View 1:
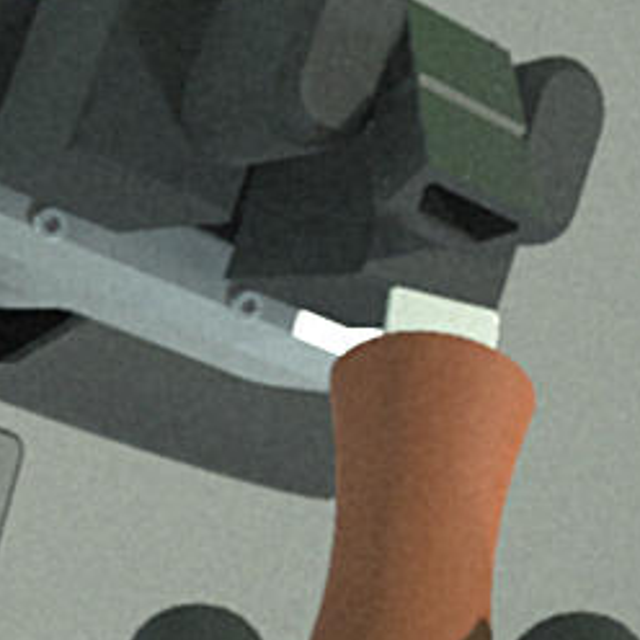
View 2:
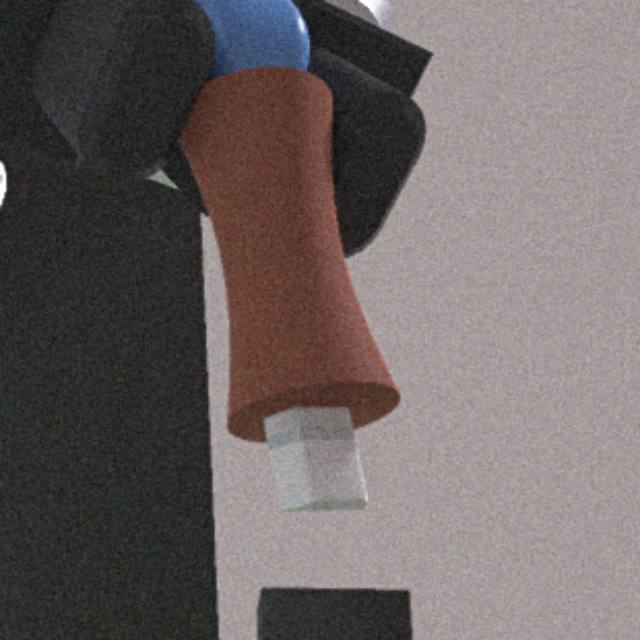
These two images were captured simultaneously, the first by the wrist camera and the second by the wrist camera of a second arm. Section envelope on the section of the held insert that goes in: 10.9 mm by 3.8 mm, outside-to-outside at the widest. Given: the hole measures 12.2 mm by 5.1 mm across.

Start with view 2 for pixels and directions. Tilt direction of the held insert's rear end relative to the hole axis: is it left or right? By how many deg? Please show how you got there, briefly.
Tip at (332, 505)
50 mm back along its center line: (252, 111)
If it were straight, that would be at (317, 130)
The difference has a component of 63.5 px left
At about 8.22 px/mm, that's 63.5 / 8.22 = 7.7 mm
Its rear end leans asin(7.7 / 50) = 9° that way, so its tip points right
=> 9° left

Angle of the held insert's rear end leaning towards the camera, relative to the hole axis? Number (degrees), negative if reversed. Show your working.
Tip at (332, 505)
50 mm back along its center line: (252, 111)
If it were straight, that would be at (317, 130)
The difference has a component of 29.6 px closer to the camera
At about 5.27 px/mm, that's 29.6 / 5.27 = 5.6 mm
Its rear end leans asin(5.6 / 50) = 6° that way, so its tip points farther from the camera
=> +6

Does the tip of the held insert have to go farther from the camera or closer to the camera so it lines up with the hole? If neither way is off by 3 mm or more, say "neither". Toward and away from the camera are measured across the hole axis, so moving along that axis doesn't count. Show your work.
View 2: tip at (332, 505), hole at (331, 599)
View 1: tip at (439, 310), hole at (461, 217)
Let g be the gap along the axis, d the offset away from view 2's camera, and s the offset to the right in view 2
s ≈ 0.4 mm
In view 2 it looks 10.1 mm out along the axis: 0.96 g - 0.28 d = 10.1
In view 1 it looks -3.5 mm across the axis (right is positive): 0.81 d + 0.58 s = -3.5
Solving: g = 9.2 mm, d = -4.6 mm
=> Farther

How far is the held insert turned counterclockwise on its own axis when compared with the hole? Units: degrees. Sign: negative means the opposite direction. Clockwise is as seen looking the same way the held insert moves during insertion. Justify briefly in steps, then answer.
Across its tip, its midline runs from (291, 506) to (371, 504)
Matched to the hole, that would run from (285, 512) to (378, 498)
So it's rolled about 24° counterclockwise
=> +24
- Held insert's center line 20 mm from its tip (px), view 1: (421, 472)
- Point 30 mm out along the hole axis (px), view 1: (500, 462)
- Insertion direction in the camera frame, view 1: [0.02, -0.78, 0.62]
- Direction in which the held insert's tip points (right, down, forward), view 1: [0.21, -0.76, 0.62]
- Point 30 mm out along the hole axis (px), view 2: (322, 354)
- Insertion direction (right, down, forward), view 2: [-0.03, 0.91, -0.41]
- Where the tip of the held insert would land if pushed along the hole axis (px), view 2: (335, 587)
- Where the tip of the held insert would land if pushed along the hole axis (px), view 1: (430, 243)

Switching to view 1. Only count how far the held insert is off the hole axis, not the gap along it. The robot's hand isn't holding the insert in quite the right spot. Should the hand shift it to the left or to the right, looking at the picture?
It should shift it to the right.

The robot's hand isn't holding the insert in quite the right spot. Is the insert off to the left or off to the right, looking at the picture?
It's off to the left.

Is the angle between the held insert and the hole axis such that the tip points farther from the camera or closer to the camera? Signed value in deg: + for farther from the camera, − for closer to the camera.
+3

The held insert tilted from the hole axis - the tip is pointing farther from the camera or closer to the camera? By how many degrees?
3° farther
